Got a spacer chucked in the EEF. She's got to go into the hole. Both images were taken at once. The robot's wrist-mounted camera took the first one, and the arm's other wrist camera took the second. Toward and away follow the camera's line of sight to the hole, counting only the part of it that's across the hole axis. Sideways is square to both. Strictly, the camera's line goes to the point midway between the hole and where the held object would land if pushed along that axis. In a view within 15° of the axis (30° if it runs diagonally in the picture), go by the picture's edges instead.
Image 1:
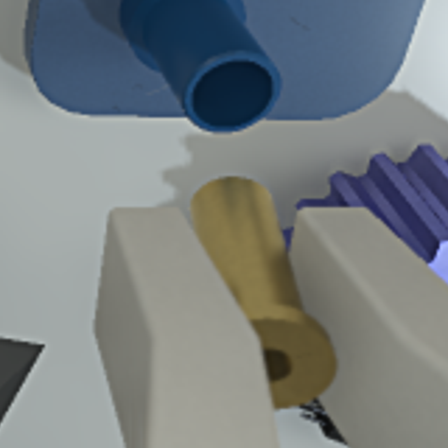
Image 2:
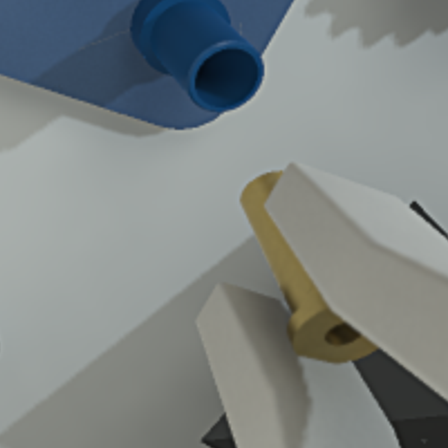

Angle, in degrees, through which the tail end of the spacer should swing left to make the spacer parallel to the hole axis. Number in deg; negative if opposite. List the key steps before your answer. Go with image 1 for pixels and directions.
Leading end at (231, 208)
20 mm back along its center line: (259, 331)
If it were straight, that would be at (301, 331)
The difference has a component of 35.5 px left
At about 9.88 px/mm, that's 35.5 / 9.88 = 3.6 mm
Its tail end leans asin(3.6 / 20) = 10° that way, so its leading end points right
Final answer: -10
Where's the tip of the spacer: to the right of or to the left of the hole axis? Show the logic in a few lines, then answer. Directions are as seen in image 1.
Leading end at (231, 208), hole at (232, 94)
Gap along the axis ≈ 22.7 mm
Pushed straight in, it lands at (172, 103)
Its miss has a component of 56.0 px left
Scale that way ≈ 7.54 px/mm
Offset = 56.0 / 7.54 = 7.4 mm
Final answer: Left
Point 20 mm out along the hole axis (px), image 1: (291, 184)
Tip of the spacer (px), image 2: (272, 194)
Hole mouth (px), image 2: (226, 78)
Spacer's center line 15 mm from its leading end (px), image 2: (312, 273)
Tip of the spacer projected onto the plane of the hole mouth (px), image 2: (211, 120)
